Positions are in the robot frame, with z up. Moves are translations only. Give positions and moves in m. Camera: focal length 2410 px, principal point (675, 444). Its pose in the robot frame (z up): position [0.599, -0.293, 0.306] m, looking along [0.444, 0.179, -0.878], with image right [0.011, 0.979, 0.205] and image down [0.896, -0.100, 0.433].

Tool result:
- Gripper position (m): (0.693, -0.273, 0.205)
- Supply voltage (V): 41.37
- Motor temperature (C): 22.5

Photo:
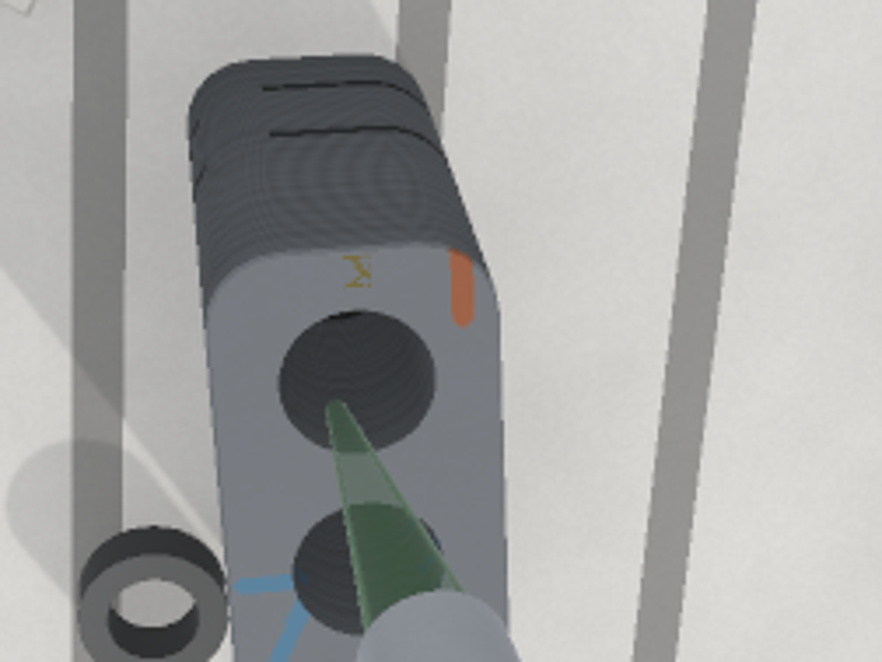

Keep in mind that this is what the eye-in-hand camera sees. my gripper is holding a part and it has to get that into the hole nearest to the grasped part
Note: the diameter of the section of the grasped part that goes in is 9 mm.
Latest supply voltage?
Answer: 41.37 V
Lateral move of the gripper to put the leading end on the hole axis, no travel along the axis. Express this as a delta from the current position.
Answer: (0.001, 0.003, 0.000)
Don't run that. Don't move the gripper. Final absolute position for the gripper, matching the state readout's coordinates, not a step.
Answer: (0.693, -0.273, 0.205)
